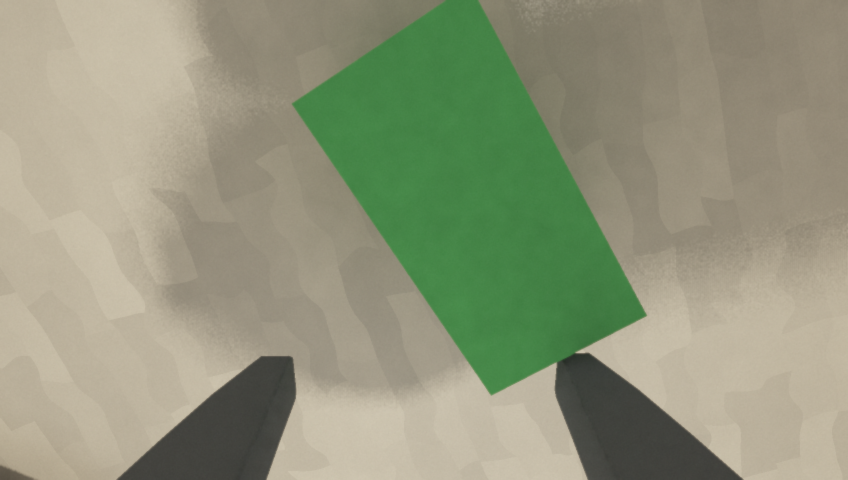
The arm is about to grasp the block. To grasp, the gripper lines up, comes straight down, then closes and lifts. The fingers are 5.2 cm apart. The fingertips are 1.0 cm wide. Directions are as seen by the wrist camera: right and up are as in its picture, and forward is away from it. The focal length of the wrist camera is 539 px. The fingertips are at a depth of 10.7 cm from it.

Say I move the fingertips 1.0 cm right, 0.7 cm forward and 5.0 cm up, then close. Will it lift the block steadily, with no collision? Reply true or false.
false

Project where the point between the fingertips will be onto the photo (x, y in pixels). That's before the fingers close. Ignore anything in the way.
(470, 130)

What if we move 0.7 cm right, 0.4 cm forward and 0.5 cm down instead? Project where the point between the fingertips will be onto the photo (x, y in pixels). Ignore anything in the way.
(461, 394)

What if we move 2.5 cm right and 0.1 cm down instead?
(550, 379)
